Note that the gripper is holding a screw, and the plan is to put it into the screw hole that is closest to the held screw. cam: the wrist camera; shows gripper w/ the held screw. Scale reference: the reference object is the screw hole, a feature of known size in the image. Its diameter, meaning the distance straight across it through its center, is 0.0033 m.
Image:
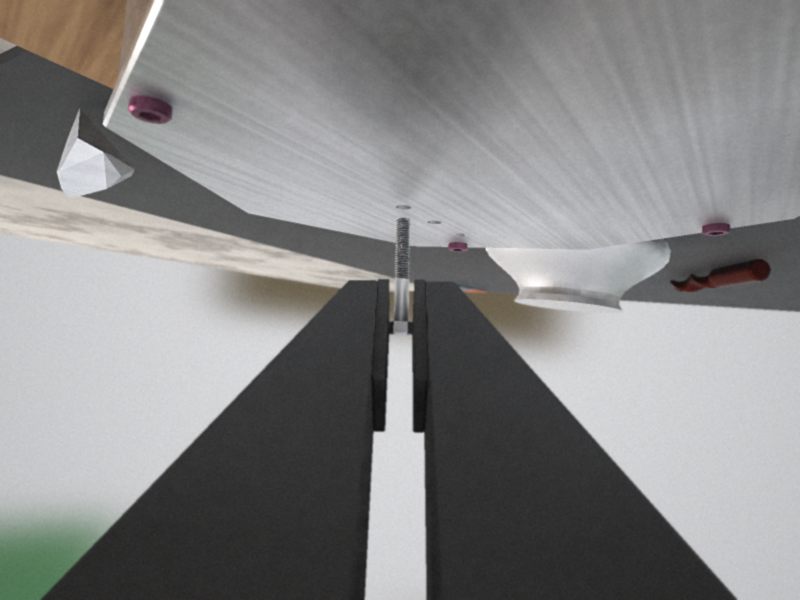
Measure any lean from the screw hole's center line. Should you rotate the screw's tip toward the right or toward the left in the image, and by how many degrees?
Toward the right, 2°
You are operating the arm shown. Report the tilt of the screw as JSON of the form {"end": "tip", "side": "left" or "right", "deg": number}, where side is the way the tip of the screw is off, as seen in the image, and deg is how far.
{"end": "tip", "side": "left", "deg": 2}
